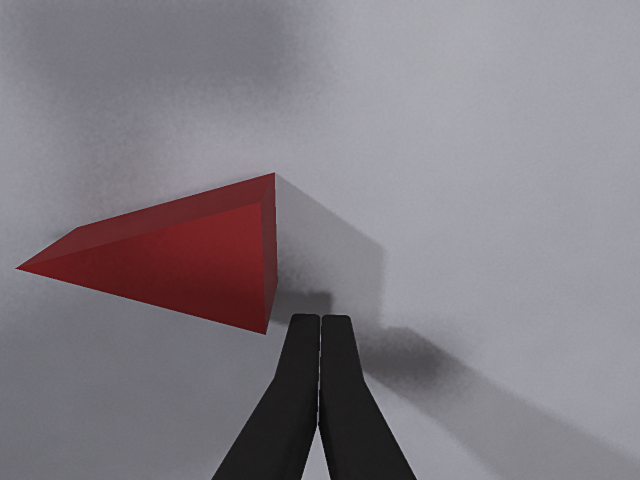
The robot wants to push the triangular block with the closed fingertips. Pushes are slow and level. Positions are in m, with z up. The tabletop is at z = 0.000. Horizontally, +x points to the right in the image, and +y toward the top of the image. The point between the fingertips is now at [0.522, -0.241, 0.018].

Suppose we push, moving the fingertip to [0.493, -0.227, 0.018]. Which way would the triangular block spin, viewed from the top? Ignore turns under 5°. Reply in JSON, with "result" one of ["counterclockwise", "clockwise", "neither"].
{"result": "clockwise"}

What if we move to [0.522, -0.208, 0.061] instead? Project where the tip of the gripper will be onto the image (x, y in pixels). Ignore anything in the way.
[316, 318]

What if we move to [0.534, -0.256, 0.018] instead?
[362, 385]

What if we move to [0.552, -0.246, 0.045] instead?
[448, 425]

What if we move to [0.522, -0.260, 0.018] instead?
[320, 395]

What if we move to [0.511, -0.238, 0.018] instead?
[281, 332]
